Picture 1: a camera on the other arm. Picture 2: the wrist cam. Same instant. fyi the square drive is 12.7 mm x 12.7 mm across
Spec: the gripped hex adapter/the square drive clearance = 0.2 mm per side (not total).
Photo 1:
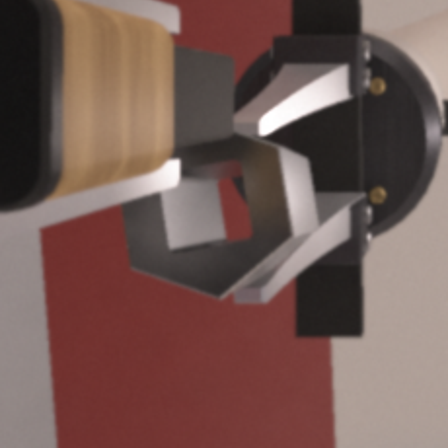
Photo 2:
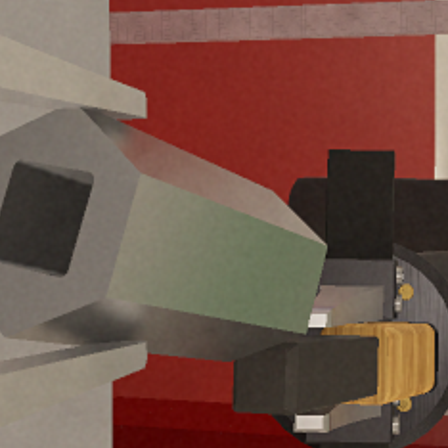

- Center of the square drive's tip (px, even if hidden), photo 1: (195, 96)
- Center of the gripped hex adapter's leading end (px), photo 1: (205, 206)
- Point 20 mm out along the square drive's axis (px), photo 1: (224, 96)
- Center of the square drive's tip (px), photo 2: (260, 377)
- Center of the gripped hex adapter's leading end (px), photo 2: (252, 275)
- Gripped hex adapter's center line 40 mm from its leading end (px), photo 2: (91, 231)
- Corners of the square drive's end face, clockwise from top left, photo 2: (235, 346), (289, 348), (287, 410), (232, 406)
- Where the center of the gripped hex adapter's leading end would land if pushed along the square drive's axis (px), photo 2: (266, 276)
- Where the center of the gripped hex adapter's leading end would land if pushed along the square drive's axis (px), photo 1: (197, 210)
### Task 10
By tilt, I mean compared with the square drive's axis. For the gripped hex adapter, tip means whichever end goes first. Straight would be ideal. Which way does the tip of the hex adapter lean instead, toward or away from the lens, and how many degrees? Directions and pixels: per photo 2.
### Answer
Toward the lens, 2°
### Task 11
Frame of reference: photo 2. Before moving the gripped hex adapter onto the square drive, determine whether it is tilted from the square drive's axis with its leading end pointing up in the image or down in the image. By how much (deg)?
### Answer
Down, 6 deg
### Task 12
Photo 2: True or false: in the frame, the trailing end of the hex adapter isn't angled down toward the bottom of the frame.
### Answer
True
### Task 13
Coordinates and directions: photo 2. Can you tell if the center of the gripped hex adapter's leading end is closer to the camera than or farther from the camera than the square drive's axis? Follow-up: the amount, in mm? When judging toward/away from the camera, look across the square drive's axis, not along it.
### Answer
Closer, 1 mm
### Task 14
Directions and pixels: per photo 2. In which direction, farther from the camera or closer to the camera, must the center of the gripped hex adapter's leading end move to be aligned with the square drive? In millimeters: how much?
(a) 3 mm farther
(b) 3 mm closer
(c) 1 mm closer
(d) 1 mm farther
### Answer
d
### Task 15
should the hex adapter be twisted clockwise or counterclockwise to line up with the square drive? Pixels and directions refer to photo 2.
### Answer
counterclockwise
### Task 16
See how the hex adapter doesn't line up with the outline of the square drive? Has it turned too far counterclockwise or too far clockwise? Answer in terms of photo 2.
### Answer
clockwise
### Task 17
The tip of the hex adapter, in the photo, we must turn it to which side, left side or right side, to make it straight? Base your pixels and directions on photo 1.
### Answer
left
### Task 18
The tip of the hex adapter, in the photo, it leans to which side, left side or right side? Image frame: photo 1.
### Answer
right
